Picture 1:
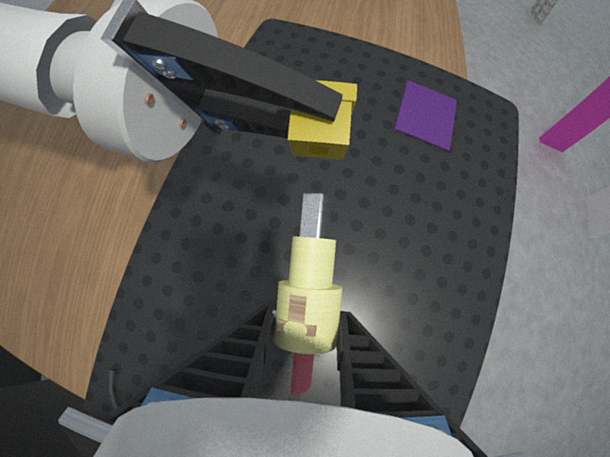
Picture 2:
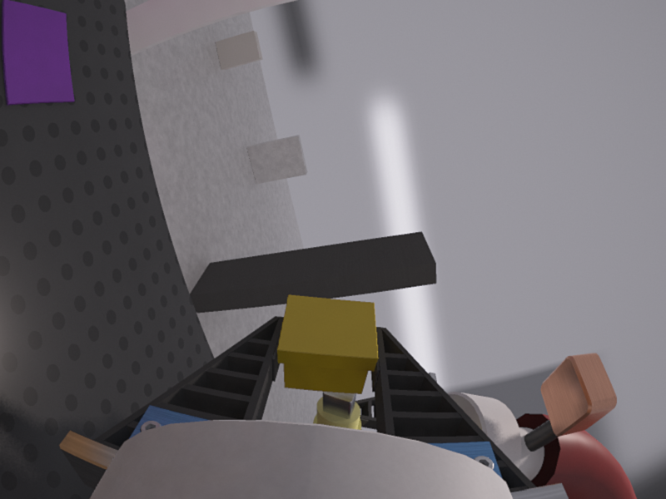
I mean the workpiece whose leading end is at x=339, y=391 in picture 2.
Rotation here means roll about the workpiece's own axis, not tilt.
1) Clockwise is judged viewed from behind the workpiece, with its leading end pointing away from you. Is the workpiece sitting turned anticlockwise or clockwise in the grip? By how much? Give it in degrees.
18° anticlockwise
